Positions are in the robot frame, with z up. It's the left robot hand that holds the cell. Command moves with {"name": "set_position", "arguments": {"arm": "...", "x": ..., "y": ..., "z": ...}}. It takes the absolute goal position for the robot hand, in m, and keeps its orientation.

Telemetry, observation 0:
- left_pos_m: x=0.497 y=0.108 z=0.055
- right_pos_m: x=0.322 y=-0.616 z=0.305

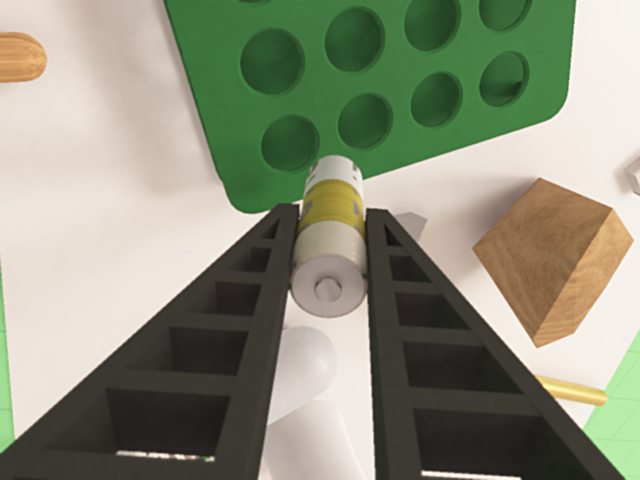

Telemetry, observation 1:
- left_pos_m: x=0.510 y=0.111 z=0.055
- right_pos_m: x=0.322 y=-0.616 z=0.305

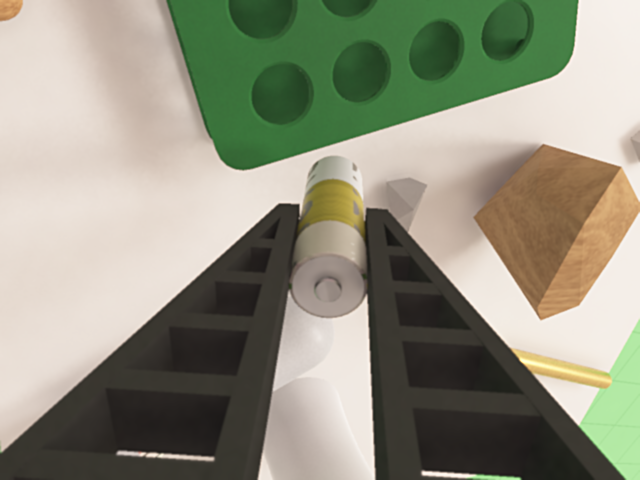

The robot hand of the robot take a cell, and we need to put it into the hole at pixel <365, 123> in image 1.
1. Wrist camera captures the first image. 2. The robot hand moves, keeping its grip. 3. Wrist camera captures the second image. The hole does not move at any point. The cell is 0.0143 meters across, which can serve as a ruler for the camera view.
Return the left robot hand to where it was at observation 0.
{"name": "set_position", "arguments": {"arm": "left", "x": 0.497, "y": 0.108, "z": 0.055}}
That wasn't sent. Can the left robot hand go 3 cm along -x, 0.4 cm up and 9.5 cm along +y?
{"name": "set_position", "arguments": {"arm": "left", "x": 0.480, "y": 0.206, "z": 0.059}}
